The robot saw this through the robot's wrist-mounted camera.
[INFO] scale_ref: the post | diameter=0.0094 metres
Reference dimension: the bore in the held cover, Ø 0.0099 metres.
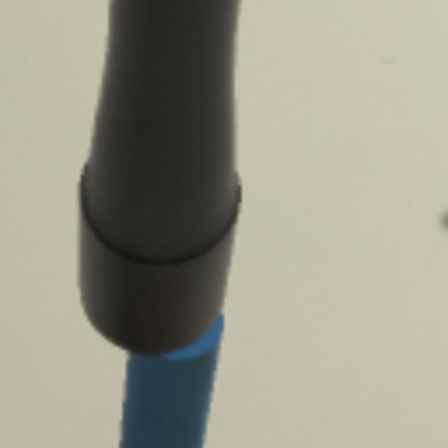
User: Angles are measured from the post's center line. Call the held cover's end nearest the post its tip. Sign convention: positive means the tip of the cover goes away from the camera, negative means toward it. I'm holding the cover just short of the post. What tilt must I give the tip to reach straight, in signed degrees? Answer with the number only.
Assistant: -9.8
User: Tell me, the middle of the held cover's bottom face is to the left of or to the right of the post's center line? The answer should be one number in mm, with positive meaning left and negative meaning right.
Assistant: 3
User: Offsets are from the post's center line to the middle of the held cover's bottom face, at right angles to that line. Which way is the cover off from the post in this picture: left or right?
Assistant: left
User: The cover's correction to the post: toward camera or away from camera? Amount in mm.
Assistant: Away from camera, 2 mm.
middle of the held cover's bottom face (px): (152, 289)
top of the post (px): (177, 320)
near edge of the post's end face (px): (173, 358)
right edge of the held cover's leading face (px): (224, 297)
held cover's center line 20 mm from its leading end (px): (160, 184)
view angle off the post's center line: 35.5 degrees
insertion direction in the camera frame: [-0.03, 0.45, 0.89]
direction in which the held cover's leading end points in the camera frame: [0.00, 0.29, 0.96]
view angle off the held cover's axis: 26.6 degrees
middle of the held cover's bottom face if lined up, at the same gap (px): (182, 277)
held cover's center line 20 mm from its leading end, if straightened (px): (166, 151)
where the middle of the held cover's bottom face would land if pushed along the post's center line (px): (147, 332)
